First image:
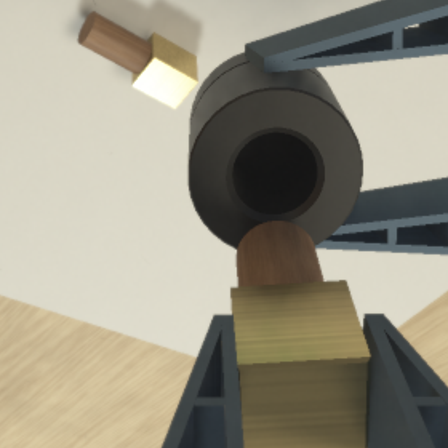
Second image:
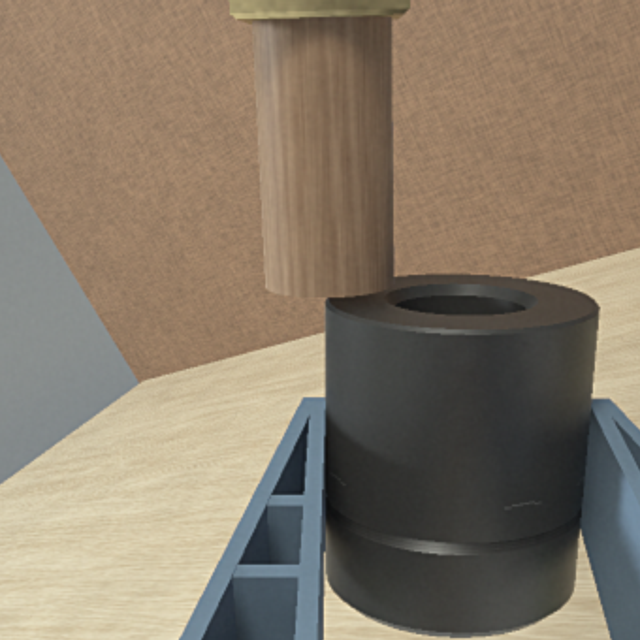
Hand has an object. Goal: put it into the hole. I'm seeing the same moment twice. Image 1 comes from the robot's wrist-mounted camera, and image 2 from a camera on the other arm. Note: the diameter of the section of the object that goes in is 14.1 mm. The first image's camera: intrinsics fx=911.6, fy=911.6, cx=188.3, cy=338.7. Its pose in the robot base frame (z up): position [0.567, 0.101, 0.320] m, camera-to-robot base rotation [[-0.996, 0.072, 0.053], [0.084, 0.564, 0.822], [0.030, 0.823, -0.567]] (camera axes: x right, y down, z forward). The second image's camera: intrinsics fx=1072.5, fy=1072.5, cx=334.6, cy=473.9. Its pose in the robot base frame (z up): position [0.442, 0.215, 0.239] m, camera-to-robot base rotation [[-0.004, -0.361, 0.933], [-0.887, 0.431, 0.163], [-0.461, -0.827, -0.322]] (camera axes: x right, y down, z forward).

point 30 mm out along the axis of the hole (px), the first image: (290, 243)
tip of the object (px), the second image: (329, 284)
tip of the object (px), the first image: (276, 258)
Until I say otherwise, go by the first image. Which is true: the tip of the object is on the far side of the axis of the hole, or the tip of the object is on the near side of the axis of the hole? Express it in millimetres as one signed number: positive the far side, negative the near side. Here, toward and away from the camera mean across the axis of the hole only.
14.1
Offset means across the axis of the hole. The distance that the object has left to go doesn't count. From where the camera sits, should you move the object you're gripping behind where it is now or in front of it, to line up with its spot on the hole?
In front
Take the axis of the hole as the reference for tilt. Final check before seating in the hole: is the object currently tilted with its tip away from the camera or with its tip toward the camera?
It is tilted with its tip 2° toward the camera.
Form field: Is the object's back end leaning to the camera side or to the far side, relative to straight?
The back end leans 2° to the far side.
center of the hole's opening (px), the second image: (460, 298)
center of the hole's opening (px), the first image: (275, 176)
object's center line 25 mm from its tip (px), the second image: (322, 37)
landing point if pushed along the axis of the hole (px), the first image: (275, 254)
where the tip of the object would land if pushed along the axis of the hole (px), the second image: (329, 297)
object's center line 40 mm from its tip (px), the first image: (297, 379)
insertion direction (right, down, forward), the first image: [0.01, -0.47, 0.88]
